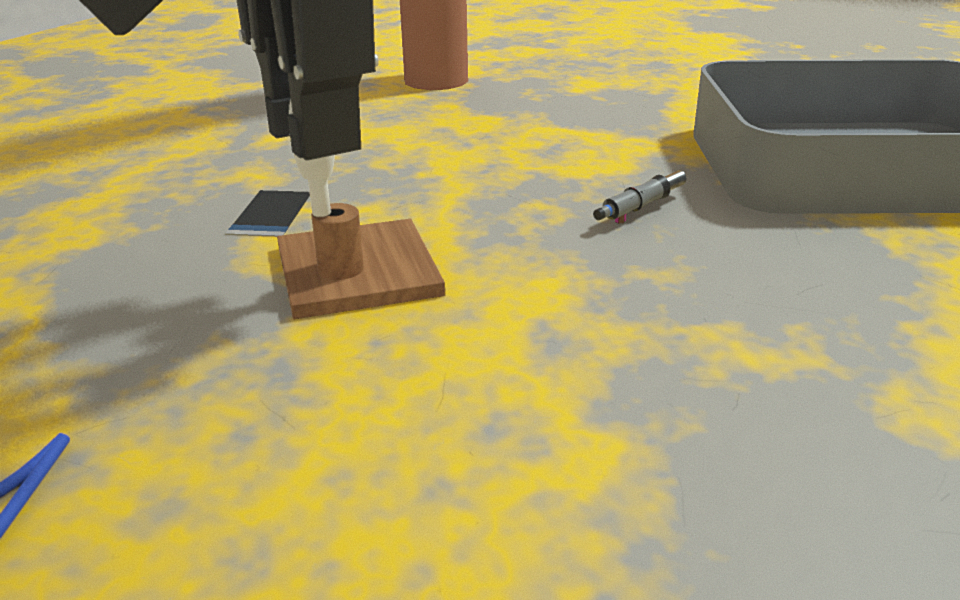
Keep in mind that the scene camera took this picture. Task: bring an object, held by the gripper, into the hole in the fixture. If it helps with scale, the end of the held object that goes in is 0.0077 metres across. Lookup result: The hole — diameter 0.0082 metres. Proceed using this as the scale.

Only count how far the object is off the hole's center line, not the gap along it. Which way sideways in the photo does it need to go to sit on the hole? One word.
right
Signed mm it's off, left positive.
5.5 mm
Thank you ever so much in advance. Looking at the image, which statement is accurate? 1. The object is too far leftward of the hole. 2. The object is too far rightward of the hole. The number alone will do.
1
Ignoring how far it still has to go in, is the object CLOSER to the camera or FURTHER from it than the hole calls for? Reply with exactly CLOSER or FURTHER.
CLOSER
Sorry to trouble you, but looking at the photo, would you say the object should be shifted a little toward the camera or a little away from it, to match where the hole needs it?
away
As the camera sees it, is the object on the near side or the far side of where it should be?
the near side
